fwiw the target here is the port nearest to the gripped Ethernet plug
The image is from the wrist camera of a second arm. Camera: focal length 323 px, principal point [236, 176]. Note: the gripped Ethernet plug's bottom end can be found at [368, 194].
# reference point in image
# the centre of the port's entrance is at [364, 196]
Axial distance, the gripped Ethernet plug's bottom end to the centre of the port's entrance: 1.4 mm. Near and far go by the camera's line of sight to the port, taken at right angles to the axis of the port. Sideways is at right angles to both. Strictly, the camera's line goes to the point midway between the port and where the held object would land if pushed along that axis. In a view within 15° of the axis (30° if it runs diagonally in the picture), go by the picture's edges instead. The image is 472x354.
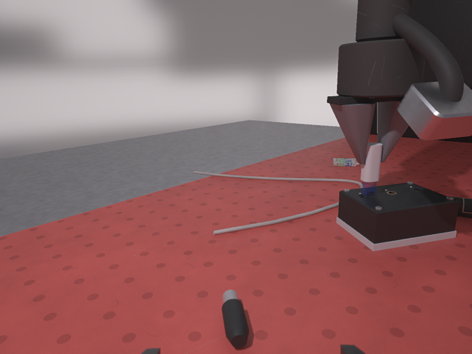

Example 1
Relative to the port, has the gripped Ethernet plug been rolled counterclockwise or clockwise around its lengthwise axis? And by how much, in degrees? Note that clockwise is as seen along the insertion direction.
Can't tell exactly from this view: probably between 29° clockwise and 8° counterclockwise. A closer look or another angle would help.

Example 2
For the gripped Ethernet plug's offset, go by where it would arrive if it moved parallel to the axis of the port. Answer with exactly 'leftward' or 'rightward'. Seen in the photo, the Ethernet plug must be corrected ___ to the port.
leftward

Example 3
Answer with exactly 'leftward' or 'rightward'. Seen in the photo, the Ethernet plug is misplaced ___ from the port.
rightward

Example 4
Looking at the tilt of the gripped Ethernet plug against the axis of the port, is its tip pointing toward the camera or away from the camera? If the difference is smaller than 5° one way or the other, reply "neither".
neither

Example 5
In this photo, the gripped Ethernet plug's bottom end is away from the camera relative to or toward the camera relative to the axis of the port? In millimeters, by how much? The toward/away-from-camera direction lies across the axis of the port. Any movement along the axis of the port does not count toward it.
Hard to tell from this view: probably between 1.0 mm toward and 12.0 mm away. I'd look again from closer, or from another side.

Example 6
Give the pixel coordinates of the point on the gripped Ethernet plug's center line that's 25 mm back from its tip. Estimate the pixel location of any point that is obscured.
[370, 170]

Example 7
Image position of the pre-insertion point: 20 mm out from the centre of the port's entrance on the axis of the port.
[366, 176]

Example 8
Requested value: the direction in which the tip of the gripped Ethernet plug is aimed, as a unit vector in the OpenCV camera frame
[0.05, 0.95, 0.31]

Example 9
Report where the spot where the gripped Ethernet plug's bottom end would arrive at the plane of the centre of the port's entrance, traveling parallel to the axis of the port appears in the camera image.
[368, 195]

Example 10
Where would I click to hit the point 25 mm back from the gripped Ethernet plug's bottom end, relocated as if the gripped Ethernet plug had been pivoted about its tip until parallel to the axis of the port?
[370, 170]
